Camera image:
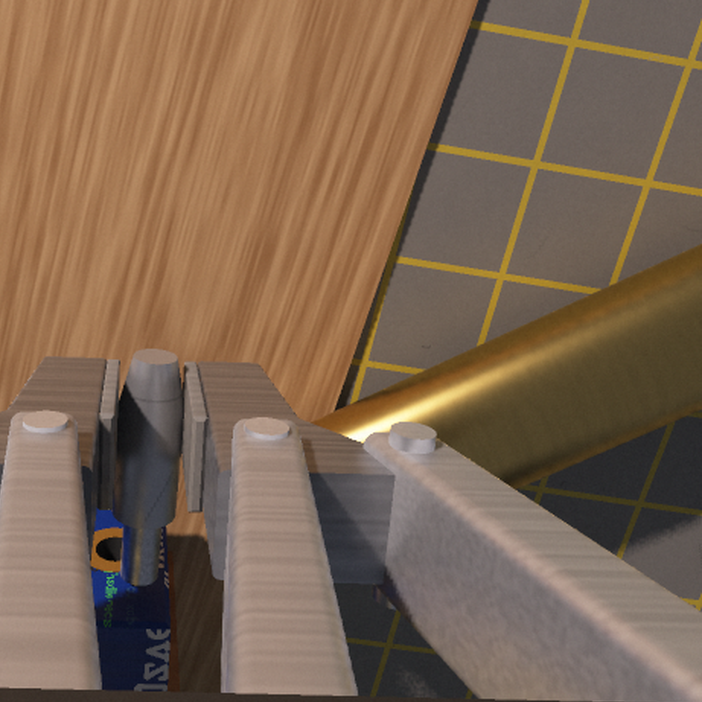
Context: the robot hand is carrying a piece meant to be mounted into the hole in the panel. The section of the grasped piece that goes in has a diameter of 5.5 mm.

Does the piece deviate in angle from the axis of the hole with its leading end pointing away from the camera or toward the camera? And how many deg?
Toward, 2 deg

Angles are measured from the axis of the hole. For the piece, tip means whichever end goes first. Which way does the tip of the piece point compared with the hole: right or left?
Left

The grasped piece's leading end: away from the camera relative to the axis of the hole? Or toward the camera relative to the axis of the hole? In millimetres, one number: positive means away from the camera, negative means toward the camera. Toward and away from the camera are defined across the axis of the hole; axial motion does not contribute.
-9.8
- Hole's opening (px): (115, 549)
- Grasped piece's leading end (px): (138, 578)
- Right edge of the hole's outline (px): (135, 549)
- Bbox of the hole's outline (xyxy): [95, 537, 135, 561]
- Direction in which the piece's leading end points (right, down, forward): [-0.07, 0.96, 0.26]
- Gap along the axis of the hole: 2.1 mm
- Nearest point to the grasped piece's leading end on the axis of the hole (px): (115, 537)
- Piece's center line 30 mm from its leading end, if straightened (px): (145, 388)
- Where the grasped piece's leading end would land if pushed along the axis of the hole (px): (137, 591)
